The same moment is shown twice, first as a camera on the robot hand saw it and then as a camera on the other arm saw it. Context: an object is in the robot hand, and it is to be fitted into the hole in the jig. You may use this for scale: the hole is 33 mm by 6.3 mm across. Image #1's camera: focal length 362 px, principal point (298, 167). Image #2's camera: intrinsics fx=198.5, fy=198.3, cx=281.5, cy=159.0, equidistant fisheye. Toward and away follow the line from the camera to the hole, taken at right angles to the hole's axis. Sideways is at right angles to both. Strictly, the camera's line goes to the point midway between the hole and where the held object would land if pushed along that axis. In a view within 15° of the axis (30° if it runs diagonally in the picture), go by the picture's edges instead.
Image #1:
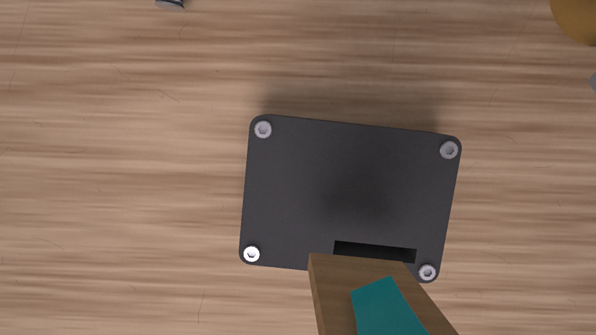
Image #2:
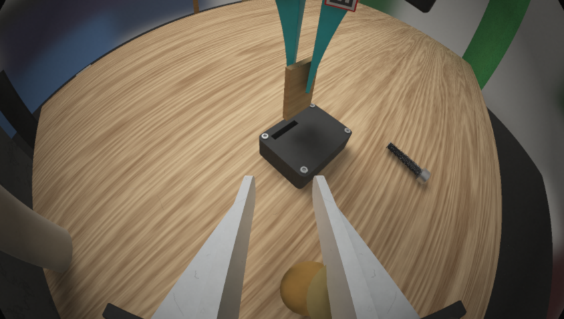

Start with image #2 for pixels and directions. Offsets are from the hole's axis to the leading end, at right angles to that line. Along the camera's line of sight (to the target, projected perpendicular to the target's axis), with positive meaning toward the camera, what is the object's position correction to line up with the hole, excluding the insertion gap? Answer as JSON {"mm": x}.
{"mm": 7.5}
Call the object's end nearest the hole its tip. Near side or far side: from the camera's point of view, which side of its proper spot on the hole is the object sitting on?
Far side
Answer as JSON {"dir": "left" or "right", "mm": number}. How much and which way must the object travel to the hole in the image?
{"dir": "left", "mm": 8.5}
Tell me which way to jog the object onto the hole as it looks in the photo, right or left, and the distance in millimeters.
Left, 8.5 millimeters
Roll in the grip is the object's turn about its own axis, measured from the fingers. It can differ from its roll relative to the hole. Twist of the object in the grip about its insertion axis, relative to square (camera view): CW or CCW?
CW
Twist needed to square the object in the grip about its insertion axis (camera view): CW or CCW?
CCW
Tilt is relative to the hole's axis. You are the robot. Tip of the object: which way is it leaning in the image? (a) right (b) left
a
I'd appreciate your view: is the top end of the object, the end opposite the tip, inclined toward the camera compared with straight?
Yes
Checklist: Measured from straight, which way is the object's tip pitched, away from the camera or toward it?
The tip is pitched 2.5° away from the camera.
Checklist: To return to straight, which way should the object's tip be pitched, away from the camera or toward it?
The tip should be pitched 2.5° toward the camera.
